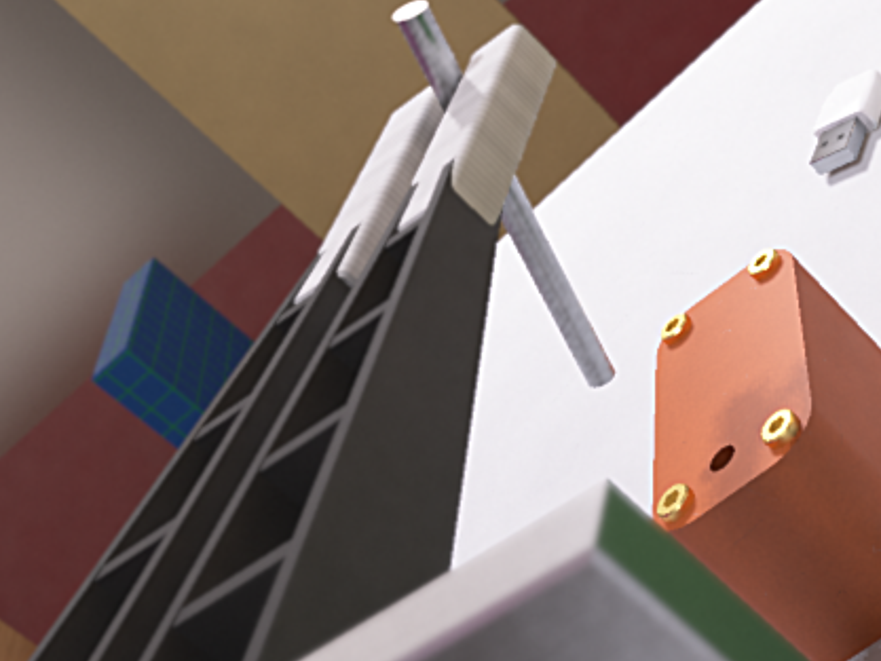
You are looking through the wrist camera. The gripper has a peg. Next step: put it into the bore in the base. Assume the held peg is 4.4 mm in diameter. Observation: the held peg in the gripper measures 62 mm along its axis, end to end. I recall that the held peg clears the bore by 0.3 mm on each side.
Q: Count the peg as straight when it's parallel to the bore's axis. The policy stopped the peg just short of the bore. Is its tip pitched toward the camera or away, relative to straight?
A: Its tip is pitched away from the camera.
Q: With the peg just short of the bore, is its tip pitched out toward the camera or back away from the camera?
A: Back away from the camera
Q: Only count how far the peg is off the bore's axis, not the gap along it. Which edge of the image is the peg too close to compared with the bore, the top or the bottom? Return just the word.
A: bottom
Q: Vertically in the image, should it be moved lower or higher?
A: Higher
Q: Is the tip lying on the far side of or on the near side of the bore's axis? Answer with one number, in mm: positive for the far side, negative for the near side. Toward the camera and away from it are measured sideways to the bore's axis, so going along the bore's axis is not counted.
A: -4.5
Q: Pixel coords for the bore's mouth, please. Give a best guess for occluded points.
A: (722, 458)
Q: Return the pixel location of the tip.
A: (601, 377)
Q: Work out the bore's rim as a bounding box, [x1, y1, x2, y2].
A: [709, 445, 734, 471]
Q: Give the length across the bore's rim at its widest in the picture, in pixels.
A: 33 px
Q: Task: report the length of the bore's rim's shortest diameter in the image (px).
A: 16 px
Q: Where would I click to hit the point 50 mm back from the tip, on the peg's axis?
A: (452, 92)
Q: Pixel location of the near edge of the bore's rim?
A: (728, 463)
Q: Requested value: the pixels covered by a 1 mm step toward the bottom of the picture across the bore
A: 6.6
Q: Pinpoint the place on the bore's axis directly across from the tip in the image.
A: (609, 351)
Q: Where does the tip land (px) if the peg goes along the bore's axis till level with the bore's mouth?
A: (716, 485)
